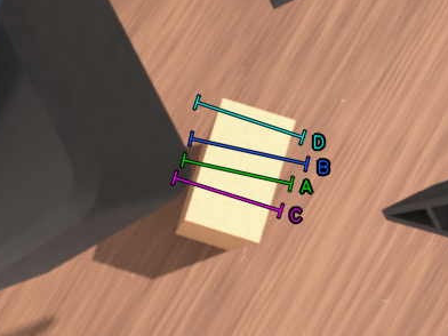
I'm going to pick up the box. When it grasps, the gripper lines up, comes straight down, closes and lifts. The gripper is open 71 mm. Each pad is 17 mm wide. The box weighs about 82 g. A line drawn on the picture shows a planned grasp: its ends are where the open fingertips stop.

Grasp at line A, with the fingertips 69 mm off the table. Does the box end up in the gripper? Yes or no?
Yes
